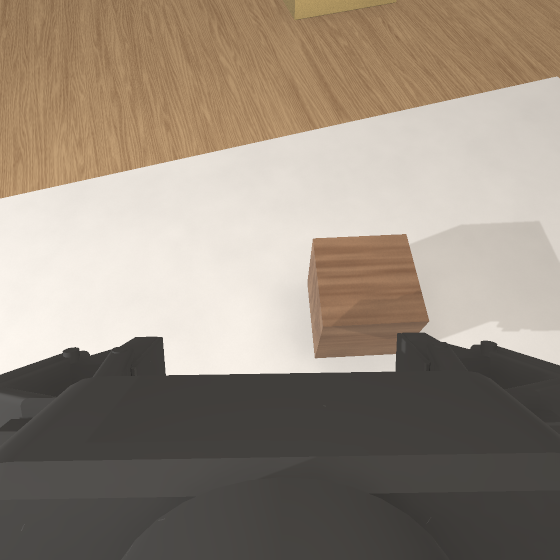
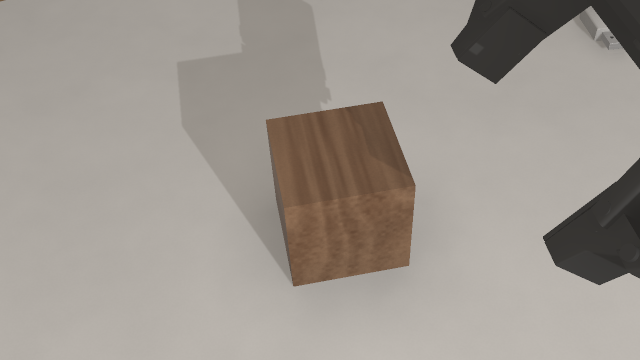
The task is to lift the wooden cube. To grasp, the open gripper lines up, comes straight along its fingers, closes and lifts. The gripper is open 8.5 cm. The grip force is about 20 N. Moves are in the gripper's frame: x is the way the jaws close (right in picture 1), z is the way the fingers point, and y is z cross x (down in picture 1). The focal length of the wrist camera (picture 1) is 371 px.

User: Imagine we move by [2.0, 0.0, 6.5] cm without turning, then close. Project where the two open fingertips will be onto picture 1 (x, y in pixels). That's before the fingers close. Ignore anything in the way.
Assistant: [238, 312] and [395, 310]

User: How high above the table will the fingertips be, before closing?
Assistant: 3.7 cm

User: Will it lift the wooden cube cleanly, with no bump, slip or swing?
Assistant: No

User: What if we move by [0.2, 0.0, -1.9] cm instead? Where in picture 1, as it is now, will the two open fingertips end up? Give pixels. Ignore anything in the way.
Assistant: [154, 388] and [420, 384]

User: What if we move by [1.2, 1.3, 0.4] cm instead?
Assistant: [200, 392] and [420, 388]

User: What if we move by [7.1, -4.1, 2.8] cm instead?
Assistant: [345, 241] and [546, 238]

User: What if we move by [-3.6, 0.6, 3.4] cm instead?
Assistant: [110, 347] and [294, 344]

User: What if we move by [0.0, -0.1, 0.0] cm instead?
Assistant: [165, 361] and [395, 357]

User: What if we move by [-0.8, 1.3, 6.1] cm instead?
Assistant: [185, 340] and [343, 337]

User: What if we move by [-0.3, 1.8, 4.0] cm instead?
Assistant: [185, 365] and [361, 362]

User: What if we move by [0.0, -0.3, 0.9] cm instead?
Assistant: [171, 347] and [388, 344]
